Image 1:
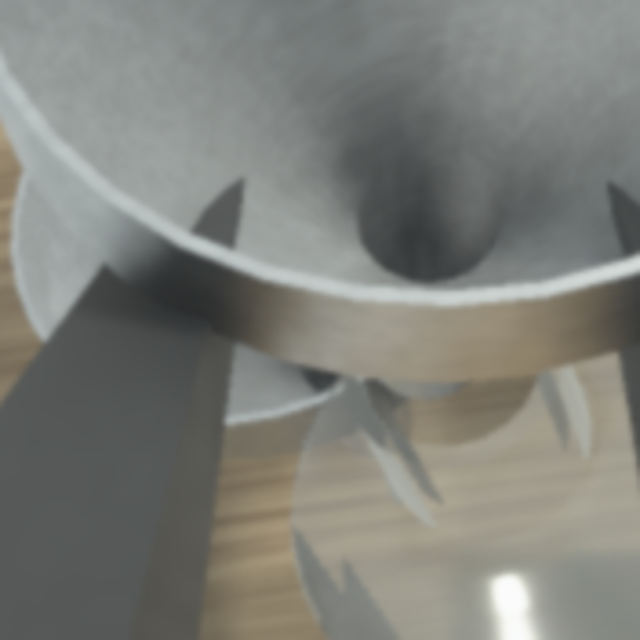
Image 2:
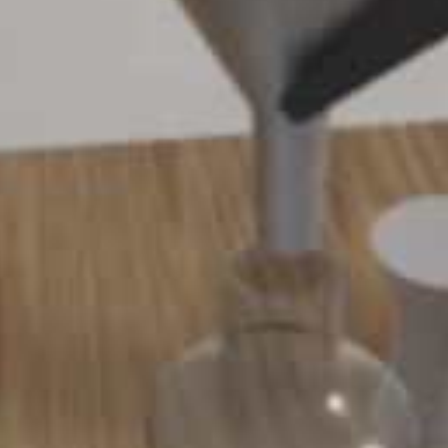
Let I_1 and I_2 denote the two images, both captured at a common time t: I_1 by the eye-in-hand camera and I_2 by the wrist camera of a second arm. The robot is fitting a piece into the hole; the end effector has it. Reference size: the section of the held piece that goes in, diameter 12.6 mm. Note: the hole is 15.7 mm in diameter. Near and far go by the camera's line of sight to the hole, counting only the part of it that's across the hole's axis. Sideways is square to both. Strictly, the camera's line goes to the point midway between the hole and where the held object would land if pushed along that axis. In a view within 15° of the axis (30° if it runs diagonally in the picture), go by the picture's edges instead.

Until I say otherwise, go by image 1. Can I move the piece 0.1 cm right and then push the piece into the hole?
No. Tilt the piece's back end 11° left and 6° to the far side, pivoting on its tip. Then make that move, and slide it straight in.
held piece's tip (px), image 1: (425, 344)
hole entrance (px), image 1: (451, 361)
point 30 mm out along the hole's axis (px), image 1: (373, 194)
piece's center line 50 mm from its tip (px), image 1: (431, 23)
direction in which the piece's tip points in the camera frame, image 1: [0.01, 0.52, 0.85]
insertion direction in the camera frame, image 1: [0.23, 0.52, 0.82]
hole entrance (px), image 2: (281, 266)
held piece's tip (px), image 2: (287, 242)
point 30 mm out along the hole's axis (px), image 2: (284, 106)
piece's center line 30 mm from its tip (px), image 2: (290, 61)
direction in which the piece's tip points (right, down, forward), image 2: [0.03, 0.95, 0.32]
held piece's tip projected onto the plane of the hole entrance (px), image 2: (287, 270)
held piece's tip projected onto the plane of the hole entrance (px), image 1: (438, 371)
